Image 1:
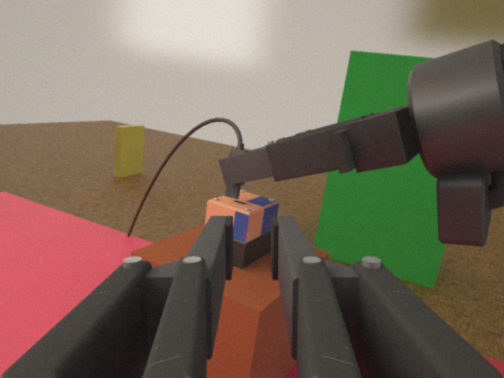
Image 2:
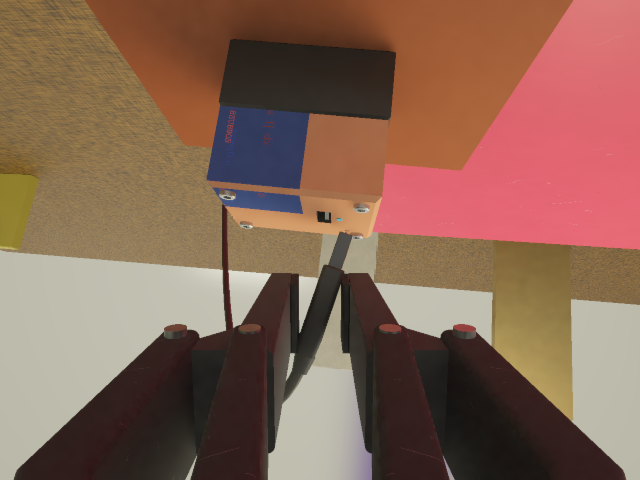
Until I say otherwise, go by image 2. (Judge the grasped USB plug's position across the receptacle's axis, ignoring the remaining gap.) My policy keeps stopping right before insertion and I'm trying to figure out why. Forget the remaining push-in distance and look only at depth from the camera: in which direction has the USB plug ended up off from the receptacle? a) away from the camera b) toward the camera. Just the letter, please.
a
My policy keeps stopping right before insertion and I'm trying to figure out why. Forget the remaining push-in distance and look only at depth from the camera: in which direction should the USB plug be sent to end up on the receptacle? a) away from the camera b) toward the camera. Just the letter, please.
b
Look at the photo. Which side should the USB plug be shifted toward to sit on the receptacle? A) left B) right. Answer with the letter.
A
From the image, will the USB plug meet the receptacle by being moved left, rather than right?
Yes
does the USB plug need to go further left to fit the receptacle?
yes
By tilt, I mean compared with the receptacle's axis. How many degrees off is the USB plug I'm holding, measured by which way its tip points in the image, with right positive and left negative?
12.7°
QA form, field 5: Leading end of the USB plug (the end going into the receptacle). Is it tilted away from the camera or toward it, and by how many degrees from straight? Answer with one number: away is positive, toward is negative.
-5.4°
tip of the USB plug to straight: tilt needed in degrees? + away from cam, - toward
+5.4°
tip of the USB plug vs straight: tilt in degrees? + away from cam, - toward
-5.4°
